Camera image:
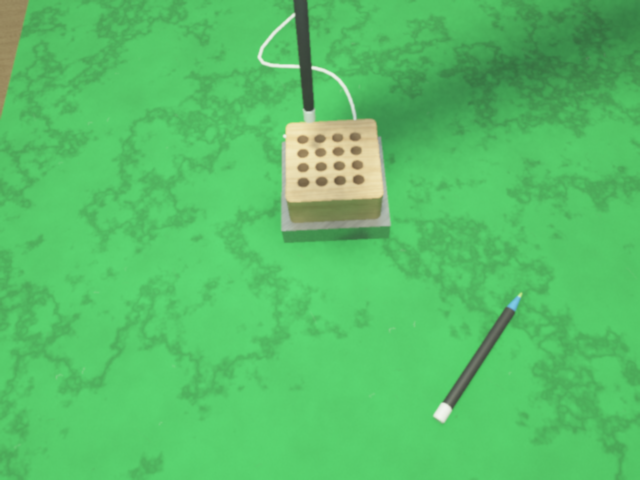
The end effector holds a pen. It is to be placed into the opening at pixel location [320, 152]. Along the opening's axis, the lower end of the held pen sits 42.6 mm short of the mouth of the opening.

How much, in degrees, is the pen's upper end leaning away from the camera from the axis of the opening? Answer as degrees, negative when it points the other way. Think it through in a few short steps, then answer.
If it were straight, the pen would be seen about 43° from end-on
It's seen about 45° from end-on
Its upper end leans 45 - 43 = 2° further from the camera, so its leading end points nearer to the camera
Final answer: 2

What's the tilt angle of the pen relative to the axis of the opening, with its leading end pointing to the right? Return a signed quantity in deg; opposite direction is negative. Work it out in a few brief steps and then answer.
Leading end at (309, 119)
50 mm back along its center line: (306, 73)
If it were straight, that would be at (305, 75)
The difference has a component of 0.6 px to the right
At about 1.28 px/mm, that's 0.6 / 1.28 = 0.5 mm
Its upper end leans asin(0.5 / 50) = 1° that way, so its leading end points to the left
Final answer: -1

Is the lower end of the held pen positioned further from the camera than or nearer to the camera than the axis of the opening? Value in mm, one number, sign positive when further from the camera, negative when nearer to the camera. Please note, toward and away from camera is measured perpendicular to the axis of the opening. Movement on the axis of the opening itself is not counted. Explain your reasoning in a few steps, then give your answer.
Leading end at (309, 119), opening at (320, 152)
Gap along the axis ≈ 42.6 mm
Pushed straight in, it lands at (312, 151)
Its miss has a component of 1.6 px further from the camera
Scale that way ≈ 0.84 px/mm
Offset = 1.6 / 0.84 = 1.9 mm
Final answer: 1.9
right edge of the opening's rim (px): (326, 151)
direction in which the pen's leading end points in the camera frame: [0.04, 0.52, 0.85]
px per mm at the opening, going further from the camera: 0.8
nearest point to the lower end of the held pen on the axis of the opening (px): (318, 120)
